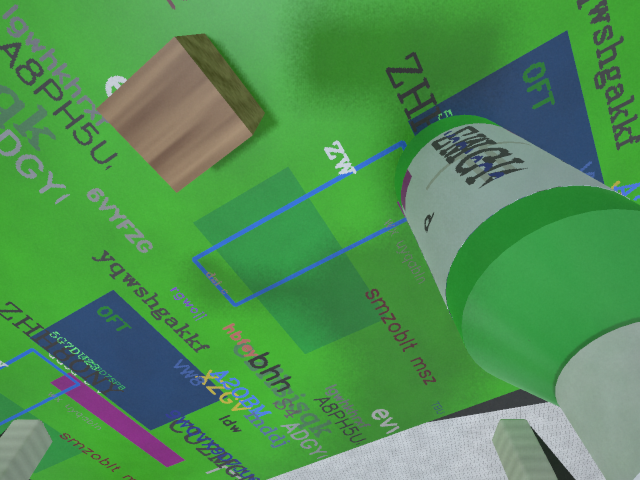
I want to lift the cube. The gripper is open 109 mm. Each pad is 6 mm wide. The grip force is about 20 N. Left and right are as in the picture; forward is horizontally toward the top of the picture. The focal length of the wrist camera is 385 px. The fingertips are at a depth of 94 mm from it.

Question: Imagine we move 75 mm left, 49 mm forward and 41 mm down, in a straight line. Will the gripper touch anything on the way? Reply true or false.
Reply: false

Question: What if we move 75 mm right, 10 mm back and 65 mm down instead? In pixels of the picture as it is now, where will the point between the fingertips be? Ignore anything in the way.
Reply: [473, 296]

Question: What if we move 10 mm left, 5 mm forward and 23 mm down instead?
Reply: [246, 344]

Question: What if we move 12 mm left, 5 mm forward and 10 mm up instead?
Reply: [209, 459]

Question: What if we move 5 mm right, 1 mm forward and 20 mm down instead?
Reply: [298, 361]

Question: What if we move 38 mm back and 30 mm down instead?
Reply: [287, 419]
